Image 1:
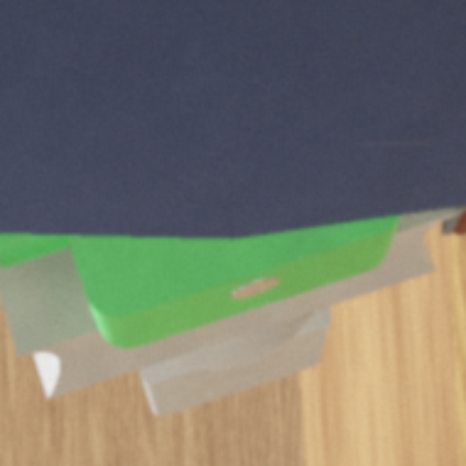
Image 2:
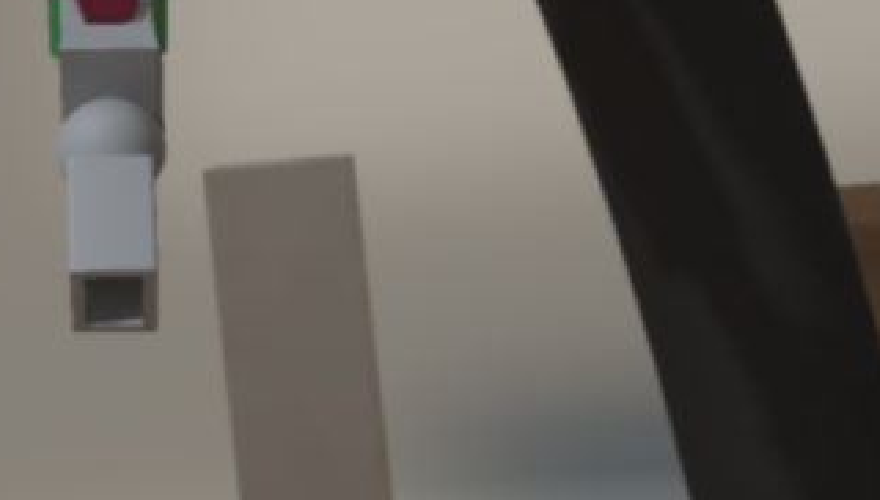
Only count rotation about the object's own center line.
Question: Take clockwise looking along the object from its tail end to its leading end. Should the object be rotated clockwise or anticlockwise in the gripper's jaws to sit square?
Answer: Clockwise
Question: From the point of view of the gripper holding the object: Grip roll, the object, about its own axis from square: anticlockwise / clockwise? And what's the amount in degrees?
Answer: 15° anticlockwise
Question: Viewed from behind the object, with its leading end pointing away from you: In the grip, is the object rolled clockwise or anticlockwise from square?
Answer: Anticlockwise
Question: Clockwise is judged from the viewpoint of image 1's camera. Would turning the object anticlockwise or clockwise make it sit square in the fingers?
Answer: Clockwise
